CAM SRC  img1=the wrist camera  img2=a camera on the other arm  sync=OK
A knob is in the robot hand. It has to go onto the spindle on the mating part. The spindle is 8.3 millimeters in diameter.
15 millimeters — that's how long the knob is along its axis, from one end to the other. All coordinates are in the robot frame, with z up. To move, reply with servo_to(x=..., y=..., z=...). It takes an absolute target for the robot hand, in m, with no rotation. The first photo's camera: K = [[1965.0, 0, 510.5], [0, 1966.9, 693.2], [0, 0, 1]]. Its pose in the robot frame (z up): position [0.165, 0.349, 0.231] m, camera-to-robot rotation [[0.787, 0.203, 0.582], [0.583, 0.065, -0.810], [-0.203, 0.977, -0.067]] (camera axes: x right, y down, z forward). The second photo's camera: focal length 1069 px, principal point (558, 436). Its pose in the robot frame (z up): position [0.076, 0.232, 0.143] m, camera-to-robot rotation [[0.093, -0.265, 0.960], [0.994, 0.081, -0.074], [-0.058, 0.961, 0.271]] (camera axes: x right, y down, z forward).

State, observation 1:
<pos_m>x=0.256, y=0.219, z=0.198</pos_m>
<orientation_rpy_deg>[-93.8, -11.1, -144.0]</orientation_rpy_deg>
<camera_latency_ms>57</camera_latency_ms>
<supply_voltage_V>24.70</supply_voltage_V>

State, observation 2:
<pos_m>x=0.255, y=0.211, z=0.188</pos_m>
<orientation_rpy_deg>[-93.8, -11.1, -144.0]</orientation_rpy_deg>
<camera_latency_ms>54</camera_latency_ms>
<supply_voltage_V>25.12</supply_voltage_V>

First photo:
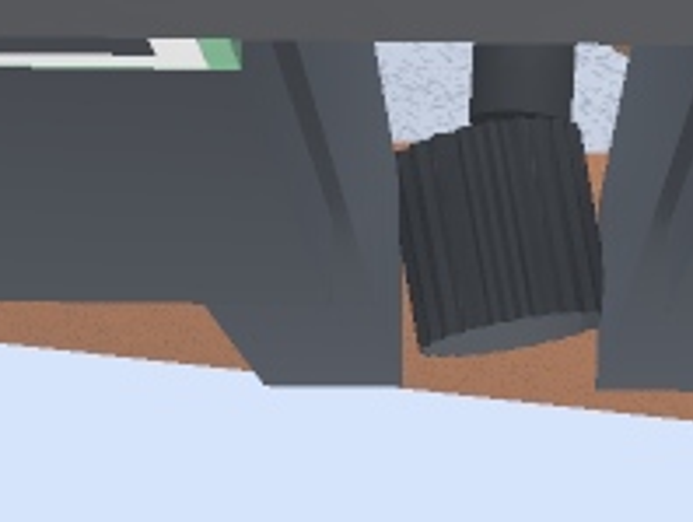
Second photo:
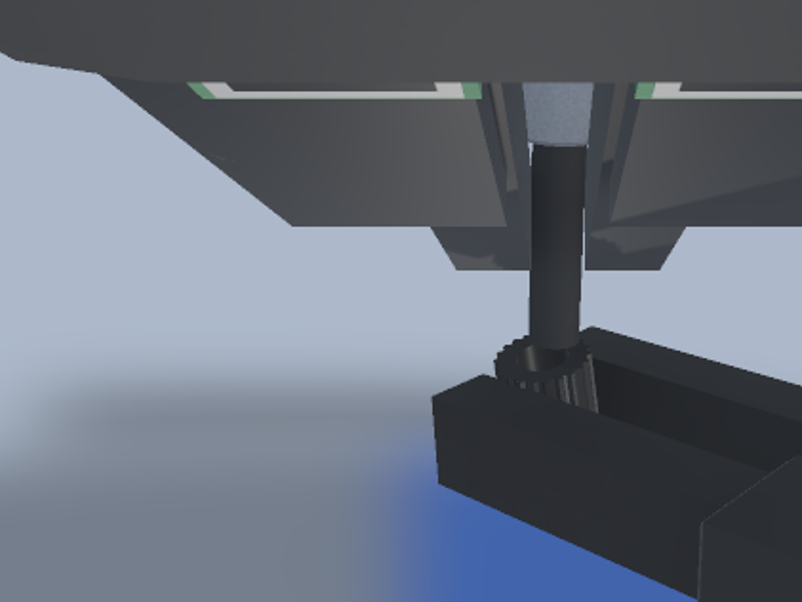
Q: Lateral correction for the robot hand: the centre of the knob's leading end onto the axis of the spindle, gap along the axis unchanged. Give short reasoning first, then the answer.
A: Now at x=0.255, y=0.211, z=0.188
Move by x=0.002, y=0.002, z=0.000
x: 0.255 + 0.002 = 0.257
y: 0.211 + 0.002 = 0.213
z: 0.188 + 0.000 = 0.188
Answer: servo_to(x=0.257, y=0.213, z=0.188)
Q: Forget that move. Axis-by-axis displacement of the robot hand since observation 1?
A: x=-0.001, y=-0.008, z=-0.010
